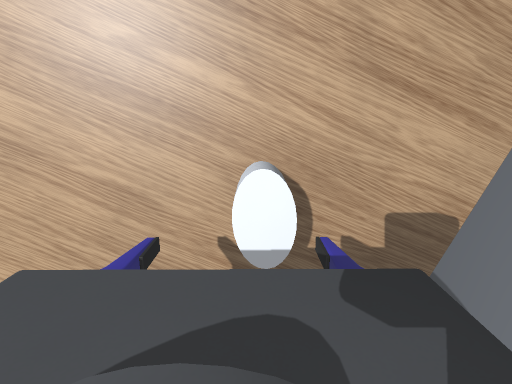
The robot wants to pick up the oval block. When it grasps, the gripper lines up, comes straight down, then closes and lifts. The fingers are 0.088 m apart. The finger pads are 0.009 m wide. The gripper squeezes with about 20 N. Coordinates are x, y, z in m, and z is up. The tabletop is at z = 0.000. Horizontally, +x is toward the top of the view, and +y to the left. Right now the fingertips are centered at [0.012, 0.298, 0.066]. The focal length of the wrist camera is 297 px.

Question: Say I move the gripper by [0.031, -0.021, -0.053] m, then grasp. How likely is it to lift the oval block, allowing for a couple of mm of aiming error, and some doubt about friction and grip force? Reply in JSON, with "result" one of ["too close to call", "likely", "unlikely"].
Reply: {"result": "too close to call"}

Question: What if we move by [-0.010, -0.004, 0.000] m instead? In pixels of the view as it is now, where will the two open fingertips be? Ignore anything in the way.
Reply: [167, 260] and [320, 259]

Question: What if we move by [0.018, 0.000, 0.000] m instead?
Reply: [157, 213] and [316, 212]
